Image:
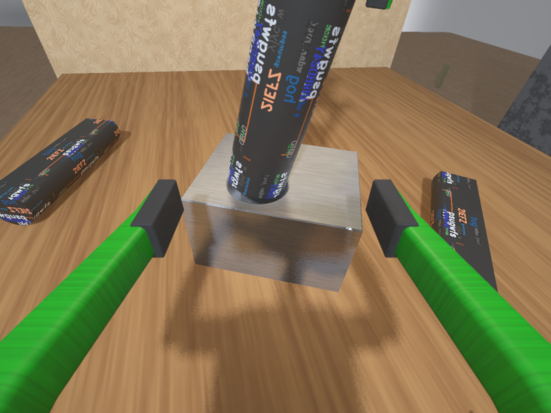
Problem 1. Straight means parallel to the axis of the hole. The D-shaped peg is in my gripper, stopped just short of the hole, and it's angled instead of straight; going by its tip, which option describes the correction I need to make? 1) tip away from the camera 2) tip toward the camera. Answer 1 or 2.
2

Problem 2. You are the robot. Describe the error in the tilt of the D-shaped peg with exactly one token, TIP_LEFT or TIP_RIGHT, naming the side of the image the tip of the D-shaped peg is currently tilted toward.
TIP_LEFT

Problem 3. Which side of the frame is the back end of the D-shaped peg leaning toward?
Right

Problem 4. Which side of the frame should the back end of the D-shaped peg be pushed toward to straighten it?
Left

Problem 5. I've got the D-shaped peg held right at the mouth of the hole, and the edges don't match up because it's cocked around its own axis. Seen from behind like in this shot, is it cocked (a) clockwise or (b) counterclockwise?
a

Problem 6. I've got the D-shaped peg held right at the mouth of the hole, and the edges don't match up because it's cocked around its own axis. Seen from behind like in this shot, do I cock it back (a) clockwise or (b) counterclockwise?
b

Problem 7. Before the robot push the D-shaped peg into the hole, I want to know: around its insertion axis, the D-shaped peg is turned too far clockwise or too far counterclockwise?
Too far clockwise
